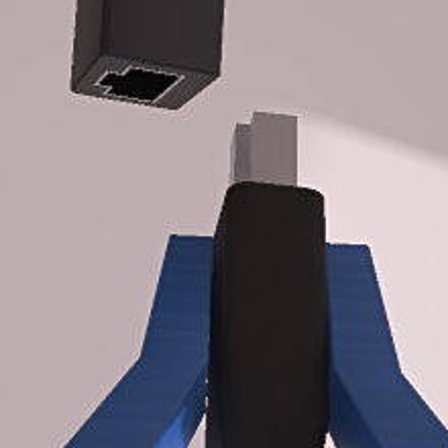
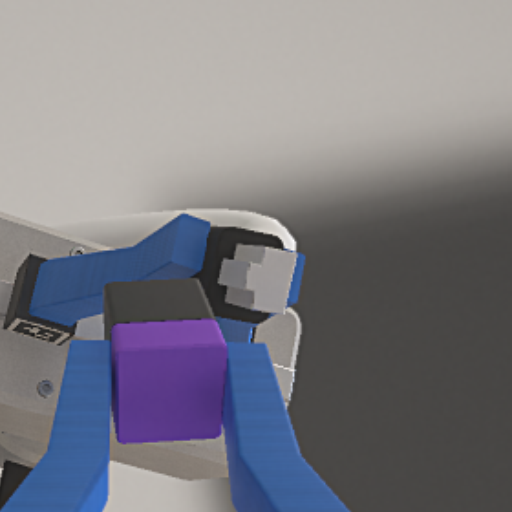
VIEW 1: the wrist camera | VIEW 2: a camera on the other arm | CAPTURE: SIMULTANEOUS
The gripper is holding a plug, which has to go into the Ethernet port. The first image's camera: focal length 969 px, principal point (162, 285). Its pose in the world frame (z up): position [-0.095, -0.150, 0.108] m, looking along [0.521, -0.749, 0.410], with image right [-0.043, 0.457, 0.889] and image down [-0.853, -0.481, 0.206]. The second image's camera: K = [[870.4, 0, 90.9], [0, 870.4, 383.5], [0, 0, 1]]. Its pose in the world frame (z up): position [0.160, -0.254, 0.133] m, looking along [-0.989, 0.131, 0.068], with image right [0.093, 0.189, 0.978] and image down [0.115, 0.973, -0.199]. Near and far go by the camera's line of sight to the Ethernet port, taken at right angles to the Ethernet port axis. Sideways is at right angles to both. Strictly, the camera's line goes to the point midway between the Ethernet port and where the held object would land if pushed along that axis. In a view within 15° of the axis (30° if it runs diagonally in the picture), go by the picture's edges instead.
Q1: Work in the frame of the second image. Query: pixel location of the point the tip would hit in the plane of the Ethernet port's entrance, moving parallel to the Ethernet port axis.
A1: (277, 286)
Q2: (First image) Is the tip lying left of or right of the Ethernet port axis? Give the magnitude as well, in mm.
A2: 19.2 mm right
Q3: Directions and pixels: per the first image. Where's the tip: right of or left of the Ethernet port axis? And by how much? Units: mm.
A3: 19.2 mm right
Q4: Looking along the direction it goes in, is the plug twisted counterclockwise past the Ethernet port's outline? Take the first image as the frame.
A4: Yes.
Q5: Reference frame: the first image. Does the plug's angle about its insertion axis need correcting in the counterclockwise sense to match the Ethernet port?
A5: No.
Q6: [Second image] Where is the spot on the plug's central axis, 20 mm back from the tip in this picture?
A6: (237, 274)
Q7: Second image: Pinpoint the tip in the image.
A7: (274, 281)
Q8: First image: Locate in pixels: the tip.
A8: (268, 135)
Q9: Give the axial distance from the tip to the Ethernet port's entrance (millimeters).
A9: 2.3
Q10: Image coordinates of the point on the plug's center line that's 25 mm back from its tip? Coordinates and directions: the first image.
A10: (266, 274)
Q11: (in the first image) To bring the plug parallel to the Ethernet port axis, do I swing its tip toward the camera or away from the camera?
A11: Toward
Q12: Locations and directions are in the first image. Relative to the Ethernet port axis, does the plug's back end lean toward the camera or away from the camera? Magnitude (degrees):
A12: 21 degrees toward
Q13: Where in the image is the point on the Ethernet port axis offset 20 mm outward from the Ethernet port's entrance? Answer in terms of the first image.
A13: (133, 222)
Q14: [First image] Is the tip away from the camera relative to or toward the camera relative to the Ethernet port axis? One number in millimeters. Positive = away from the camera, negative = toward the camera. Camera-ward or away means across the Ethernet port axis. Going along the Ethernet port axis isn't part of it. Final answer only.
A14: 14.1
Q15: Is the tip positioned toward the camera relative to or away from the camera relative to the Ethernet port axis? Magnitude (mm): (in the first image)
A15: 14.1 mm away
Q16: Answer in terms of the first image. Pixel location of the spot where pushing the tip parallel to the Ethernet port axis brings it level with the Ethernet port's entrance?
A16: (268, 121)
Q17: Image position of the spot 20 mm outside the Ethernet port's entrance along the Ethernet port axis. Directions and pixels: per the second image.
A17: (138, 278)
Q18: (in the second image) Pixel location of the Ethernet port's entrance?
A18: (151, 324)
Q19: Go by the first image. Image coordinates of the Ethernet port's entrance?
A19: (142, 85)
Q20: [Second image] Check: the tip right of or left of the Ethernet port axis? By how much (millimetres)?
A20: 23.6 mm right
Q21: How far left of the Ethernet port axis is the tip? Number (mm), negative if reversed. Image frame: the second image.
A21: -23.6
